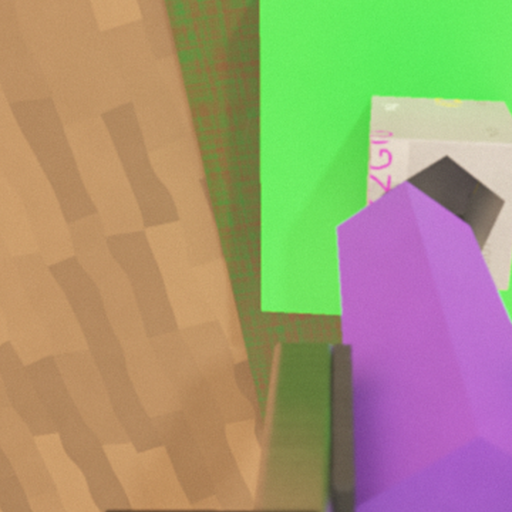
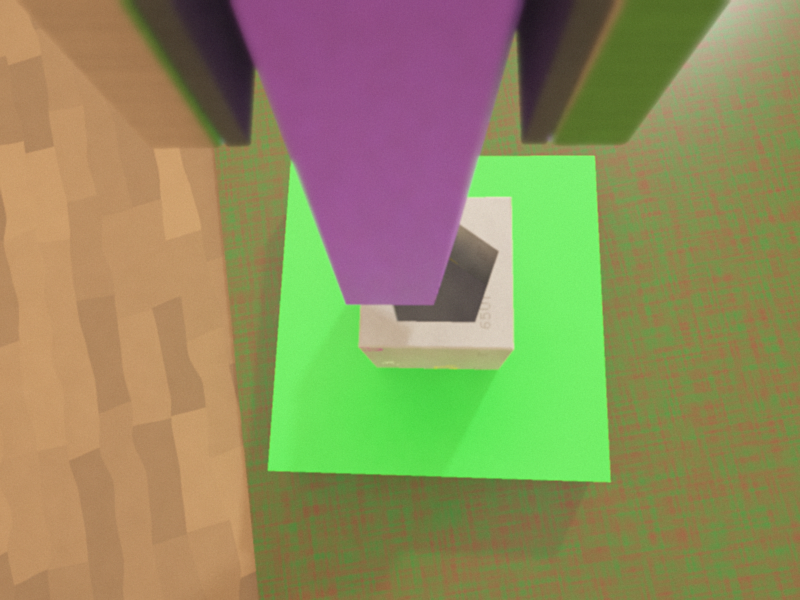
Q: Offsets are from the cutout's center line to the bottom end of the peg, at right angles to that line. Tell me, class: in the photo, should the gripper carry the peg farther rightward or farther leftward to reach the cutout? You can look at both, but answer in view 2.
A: It should carry it farther rightward.
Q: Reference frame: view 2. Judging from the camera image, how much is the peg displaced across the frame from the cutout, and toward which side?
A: 7.8 mm toward the left
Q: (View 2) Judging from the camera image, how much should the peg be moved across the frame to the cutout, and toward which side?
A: 7.8 mm toward the right
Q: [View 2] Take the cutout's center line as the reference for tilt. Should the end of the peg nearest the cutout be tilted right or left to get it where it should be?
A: right
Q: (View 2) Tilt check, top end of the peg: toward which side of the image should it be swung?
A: Left
